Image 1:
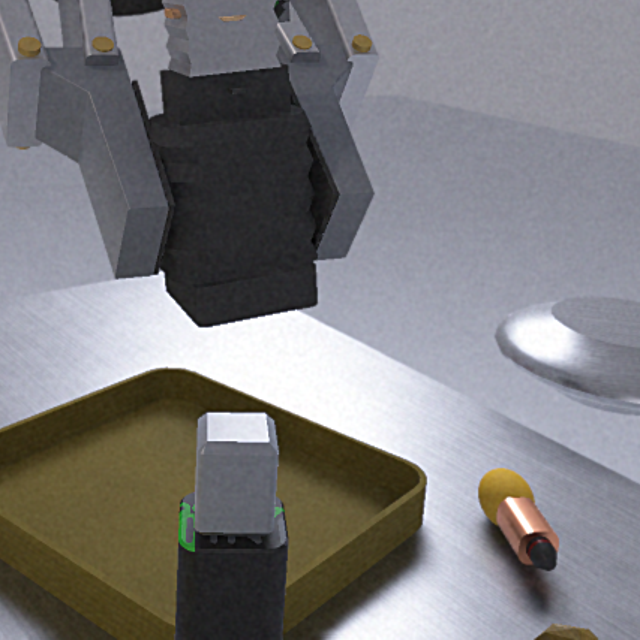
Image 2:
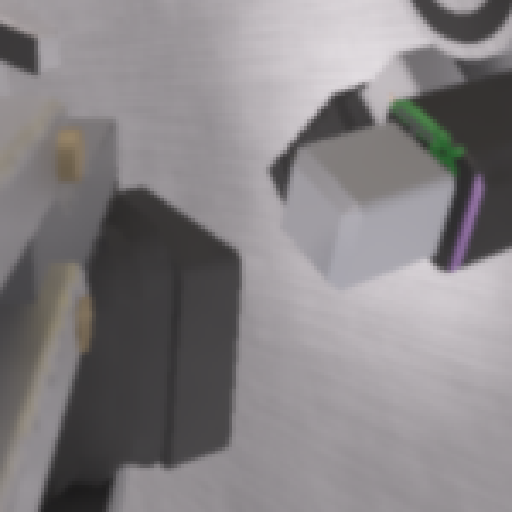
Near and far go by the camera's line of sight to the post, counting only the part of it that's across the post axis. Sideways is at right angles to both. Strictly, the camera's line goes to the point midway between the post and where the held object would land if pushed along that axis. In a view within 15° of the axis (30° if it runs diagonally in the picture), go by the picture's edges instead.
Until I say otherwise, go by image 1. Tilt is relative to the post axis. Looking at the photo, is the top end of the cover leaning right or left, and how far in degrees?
Left, 6°
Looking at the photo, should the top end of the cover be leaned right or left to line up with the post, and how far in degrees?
Right, 6°
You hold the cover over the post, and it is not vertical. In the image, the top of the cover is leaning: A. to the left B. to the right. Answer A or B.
A
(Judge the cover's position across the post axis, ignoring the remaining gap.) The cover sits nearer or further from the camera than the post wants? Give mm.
Further, 7.8 mm.
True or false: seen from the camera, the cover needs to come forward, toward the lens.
True
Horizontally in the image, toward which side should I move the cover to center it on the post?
The right.
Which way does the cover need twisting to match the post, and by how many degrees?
Clockwise, 18°
